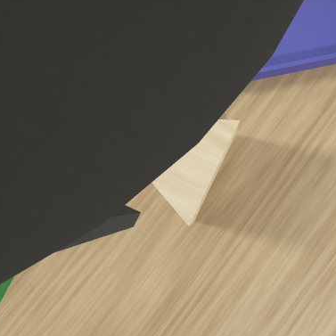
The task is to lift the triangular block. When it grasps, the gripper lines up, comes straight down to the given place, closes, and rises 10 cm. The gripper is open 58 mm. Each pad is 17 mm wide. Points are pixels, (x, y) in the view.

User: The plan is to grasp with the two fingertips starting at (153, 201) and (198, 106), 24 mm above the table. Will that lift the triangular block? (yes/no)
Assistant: yes
